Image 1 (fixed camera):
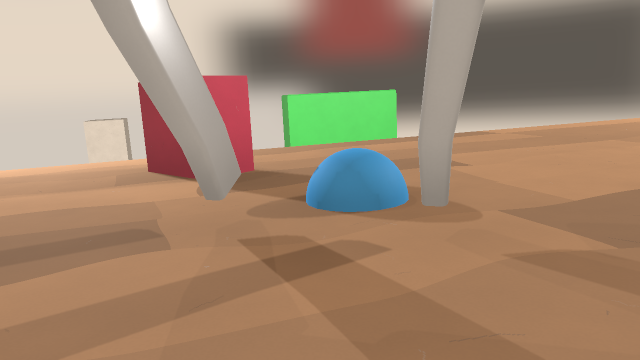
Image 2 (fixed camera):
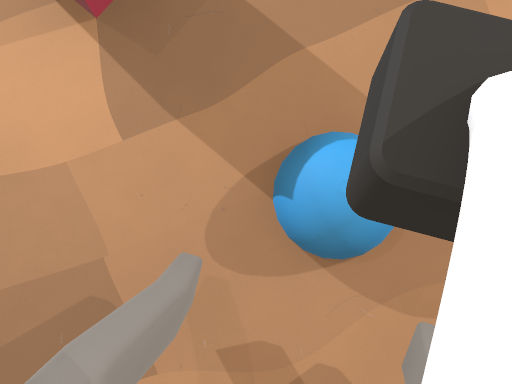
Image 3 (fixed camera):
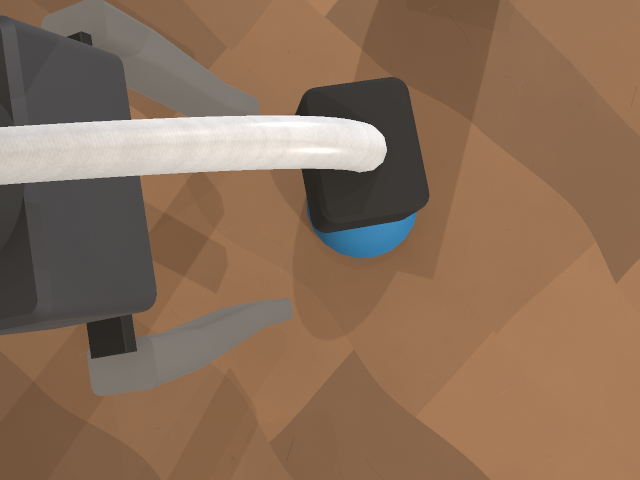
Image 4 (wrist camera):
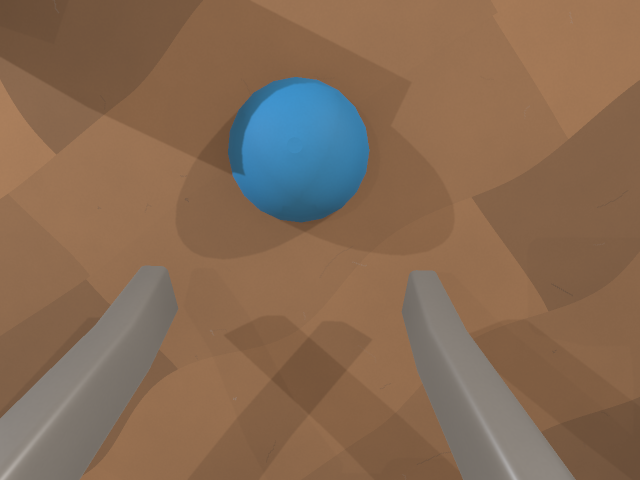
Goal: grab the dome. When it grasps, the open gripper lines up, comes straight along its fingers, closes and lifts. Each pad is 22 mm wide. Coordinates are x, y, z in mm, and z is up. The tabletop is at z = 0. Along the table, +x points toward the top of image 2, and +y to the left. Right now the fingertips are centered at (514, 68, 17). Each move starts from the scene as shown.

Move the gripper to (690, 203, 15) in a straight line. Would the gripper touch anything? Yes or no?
Yes

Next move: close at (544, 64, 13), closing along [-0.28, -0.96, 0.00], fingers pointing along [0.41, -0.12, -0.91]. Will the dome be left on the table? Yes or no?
Yes

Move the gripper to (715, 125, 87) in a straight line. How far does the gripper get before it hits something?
About 129 mm
